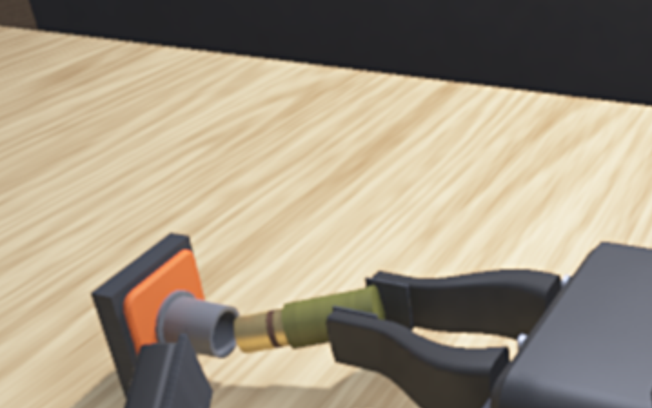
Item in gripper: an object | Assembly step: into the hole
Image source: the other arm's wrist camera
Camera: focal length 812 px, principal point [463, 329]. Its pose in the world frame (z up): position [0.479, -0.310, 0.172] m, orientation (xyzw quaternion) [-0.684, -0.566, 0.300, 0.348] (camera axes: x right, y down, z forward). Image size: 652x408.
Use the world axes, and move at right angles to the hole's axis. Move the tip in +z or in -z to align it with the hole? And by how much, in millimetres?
+z, 1.5 mm
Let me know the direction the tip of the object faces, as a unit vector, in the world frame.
[-0.17, -0.97, -0.20]
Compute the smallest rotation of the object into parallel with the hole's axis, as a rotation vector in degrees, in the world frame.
[-10, 6, -19]
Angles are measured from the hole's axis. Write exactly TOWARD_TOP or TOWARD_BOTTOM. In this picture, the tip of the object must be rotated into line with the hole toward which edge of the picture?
TOWARD_TOP
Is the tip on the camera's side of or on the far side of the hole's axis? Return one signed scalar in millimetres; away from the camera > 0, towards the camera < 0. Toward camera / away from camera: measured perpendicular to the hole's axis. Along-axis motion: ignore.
2.5
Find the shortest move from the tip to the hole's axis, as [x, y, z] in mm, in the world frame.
[1.7, -1.0, 1.5]
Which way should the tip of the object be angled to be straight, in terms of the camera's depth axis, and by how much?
Away from the camera, 7°
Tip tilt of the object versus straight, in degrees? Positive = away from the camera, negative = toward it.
-7°
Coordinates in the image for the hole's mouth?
[226, 332]
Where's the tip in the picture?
[241, 335]
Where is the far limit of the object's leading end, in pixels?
[249, 337]
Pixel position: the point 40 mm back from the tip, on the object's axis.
[359, 313]
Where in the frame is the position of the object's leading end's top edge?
[239, 317]
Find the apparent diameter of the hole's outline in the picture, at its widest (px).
43 px
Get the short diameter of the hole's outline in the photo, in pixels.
24 px
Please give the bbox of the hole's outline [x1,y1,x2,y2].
[213, 311, 238, 353]
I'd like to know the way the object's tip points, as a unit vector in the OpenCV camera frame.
[-0.98, 0.18, 0.12]
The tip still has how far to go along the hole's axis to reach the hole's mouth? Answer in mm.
4.3 mm
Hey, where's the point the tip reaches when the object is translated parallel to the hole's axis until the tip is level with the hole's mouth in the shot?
[230, 333]
